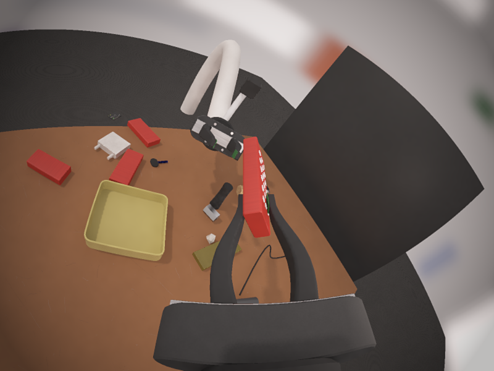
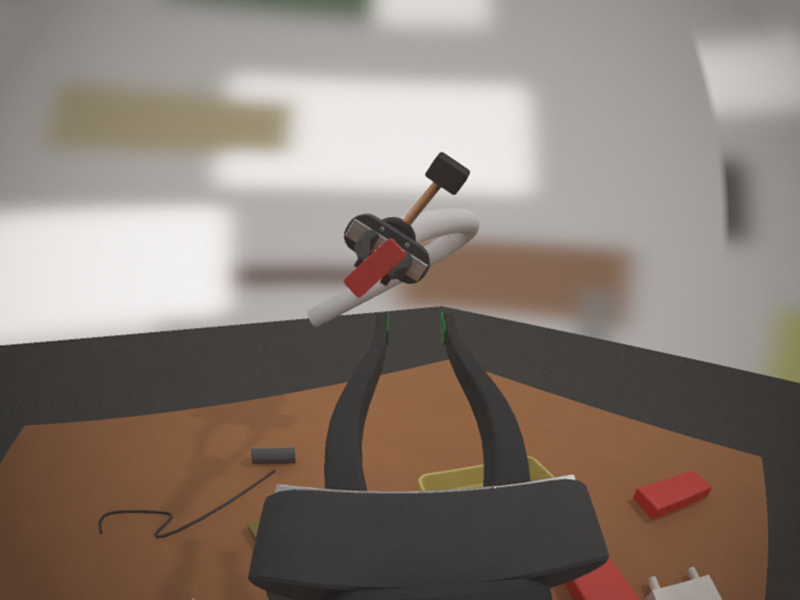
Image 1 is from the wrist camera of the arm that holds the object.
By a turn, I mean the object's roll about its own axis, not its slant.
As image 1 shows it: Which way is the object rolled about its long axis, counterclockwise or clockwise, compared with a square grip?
counterclockwise
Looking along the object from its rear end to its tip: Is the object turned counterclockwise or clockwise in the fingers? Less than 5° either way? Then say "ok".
counterclockwise
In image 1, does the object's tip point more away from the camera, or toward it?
away
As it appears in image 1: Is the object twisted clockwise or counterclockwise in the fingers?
counterclockwise
